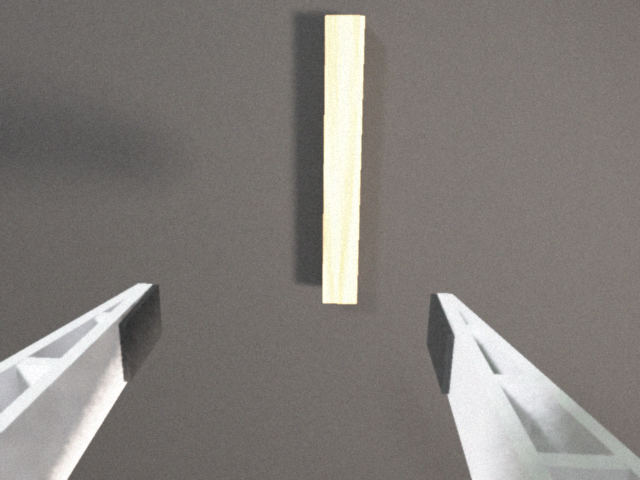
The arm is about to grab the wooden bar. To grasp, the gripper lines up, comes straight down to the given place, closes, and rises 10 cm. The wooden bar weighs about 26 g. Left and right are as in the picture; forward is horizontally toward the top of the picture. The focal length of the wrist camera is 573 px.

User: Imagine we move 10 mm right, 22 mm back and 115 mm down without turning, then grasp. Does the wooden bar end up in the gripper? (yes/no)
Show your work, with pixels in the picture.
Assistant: Open fingertips: (263, 252) and (411, 257)
Their height above the table: 28 mm
Way in: clear.
Between the pads: nothing. They close 7 mm short of it.
Answer: no
